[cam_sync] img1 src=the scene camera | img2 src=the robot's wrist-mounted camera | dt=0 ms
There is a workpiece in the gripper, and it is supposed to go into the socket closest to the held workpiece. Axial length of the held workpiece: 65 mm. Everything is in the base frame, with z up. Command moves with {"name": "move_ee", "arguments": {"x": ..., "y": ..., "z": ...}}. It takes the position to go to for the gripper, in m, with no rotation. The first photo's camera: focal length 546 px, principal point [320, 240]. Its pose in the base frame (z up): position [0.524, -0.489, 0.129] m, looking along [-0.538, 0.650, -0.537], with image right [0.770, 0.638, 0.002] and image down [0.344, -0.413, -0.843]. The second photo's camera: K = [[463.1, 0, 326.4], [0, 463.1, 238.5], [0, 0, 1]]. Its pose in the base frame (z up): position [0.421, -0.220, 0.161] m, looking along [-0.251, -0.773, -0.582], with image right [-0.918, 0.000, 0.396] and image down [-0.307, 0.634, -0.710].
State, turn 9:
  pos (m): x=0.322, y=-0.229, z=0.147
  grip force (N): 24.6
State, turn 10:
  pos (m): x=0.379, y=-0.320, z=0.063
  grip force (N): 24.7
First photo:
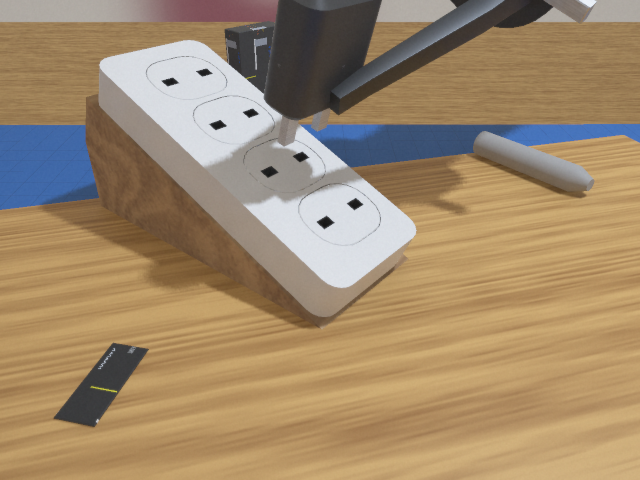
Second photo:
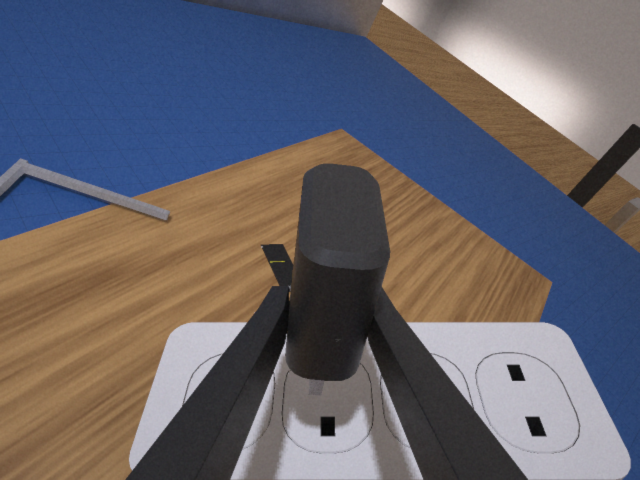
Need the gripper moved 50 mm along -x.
{"name": "move_ee", "arguments": {"x": 0.329, "y": -0.320, "z": 0.063}}

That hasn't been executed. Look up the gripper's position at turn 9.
x=0.322, y=-0.229, z=0.147

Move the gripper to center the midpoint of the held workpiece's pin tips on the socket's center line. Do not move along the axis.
{"name": "move_ee", "arguments": {"x": 0.375, "y": -0.318, "z": 0.065}}
